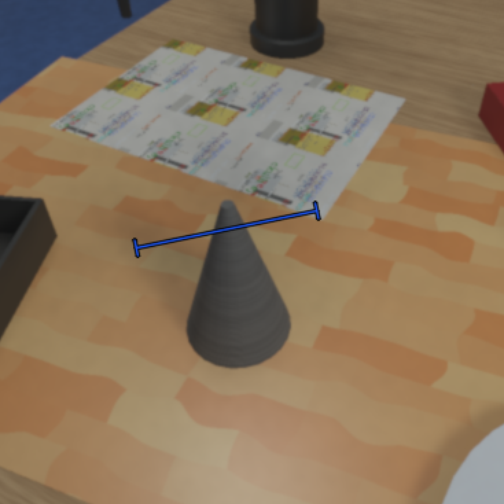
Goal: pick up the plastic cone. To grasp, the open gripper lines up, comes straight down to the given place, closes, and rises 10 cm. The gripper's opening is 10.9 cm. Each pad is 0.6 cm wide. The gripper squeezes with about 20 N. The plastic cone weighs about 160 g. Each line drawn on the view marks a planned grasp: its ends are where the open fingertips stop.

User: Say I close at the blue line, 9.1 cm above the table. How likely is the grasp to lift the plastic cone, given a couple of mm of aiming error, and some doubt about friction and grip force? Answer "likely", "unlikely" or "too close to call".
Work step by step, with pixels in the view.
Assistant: Open fingertips: [136, 247] and [316, 210]
Way in: clear.
The fingers overlap it by 2.0 cm from their tips.
Width at the pads: 1.8 cm
Once gripped, the pads press on it about 15° from head-on.
Weight: about 160 g
Center of mass: [236, 295], 0.1 cm horizontally from the middle of where it's gripped
The pads can hold that.
Answer: likely
